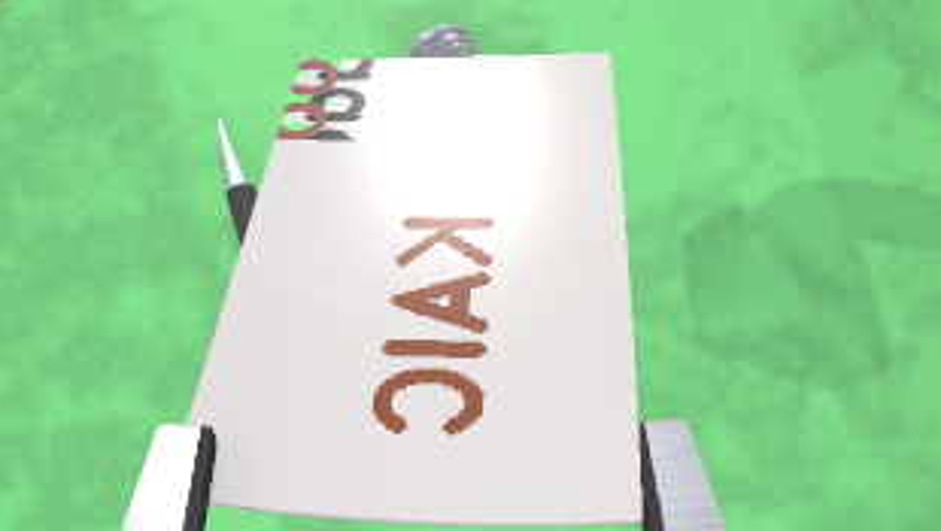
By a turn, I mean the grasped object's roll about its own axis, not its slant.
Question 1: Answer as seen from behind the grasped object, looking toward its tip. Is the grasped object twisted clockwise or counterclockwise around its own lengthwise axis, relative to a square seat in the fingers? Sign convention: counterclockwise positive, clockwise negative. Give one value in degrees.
5

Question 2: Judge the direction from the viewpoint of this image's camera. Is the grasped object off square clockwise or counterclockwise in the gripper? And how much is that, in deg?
5° counterclockwise
